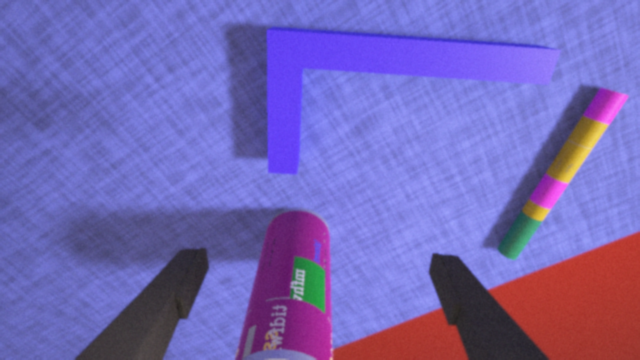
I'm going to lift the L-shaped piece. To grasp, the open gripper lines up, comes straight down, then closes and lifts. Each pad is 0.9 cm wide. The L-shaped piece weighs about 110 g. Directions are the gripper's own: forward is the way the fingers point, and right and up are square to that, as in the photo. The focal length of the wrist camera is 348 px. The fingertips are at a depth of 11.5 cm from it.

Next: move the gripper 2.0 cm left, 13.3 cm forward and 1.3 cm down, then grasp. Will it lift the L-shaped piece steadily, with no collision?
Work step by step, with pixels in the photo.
Open fingertips: (238, 142) and (345, 145)
Their height above the table: 1.7 cm
Way in: clear.
The fingers overlap it by 0.8 cm from their tips.
Width at the pads: 1.9 cm
Once gripped, the pads press on it head-on.
Weight: about 110 g
Center of mass: (369, 74), 7.2 cm horizontally from the middle of where it's gripped
The pads can hold that.
Answer: Yes.
